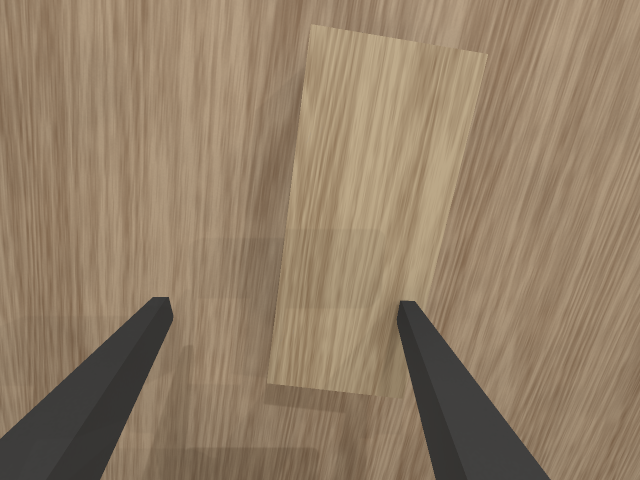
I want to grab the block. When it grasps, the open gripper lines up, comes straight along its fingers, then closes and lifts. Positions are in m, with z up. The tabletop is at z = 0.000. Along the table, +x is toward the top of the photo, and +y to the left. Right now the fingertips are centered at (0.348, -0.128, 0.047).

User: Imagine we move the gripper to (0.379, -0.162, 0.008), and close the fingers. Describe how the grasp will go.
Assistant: It's held firmly, and lifts cleanly.
